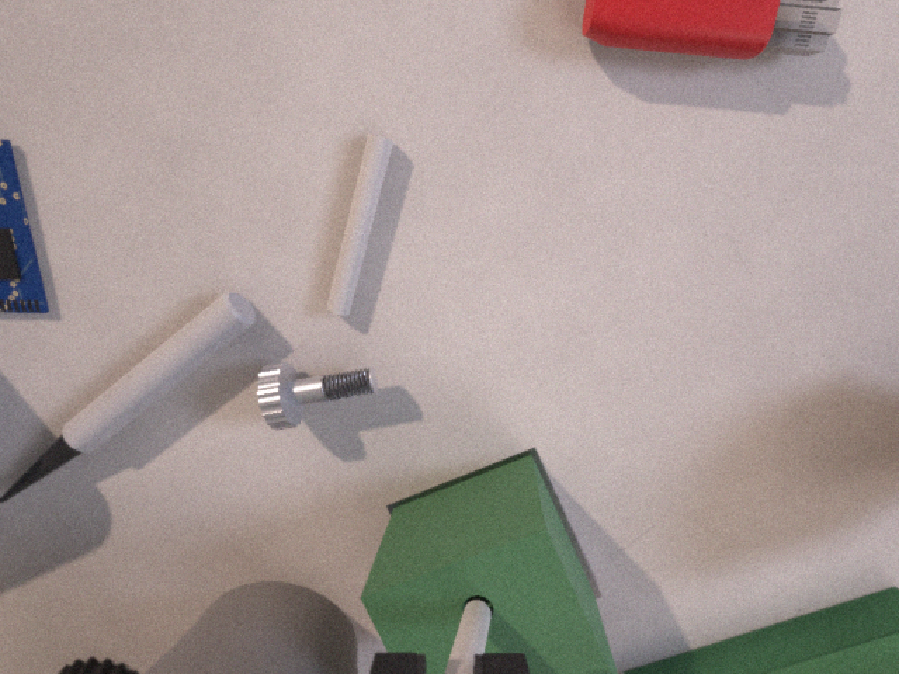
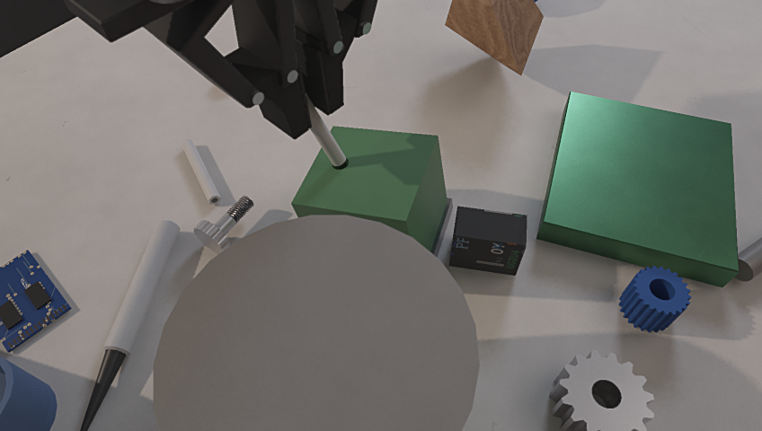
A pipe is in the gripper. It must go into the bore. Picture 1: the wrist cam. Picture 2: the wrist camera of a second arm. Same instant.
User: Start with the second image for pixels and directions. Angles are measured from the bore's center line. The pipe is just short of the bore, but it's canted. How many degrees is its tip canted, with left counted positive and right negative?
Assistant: -10.4°

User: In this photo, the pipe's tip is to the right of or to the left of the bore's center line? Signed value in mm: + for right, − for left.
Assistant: -0.1

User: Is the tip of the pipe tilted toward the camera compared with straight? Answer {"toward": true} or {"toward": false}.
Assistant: {"toward": true}

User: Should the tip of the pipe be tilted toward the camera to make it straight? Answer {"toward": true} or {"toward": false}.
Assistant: {"toward": false}
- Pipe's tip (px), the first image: x=477, y=613
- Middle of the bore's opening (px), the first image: x=477, y=609
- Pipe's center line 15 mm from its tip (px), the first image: x=469, y=647
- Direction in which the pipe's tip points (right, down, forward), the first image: [0.17, 0.03, 0.98]
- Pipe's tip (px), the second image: x=339, y=160
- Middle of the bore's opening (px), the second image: x=340, y=163
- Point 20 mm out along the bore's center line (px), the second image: x=328, y=130
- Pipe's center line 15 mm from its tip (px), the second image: x=323, y=136
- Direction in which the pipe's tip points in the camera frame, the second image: [0.39, 0.63, 0.68]
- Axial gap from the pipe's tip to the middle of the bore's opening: 1.8 mm
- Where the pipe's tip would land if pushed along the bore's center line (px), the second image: x=340, y=163
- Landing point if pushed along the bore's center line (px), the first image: x=477, y=609

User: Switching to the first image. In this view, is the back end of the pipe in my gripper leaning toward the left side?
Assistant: Yes

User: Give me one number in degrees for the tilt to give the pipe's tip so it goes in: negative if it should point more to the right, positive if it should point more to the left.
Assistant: +5.9°
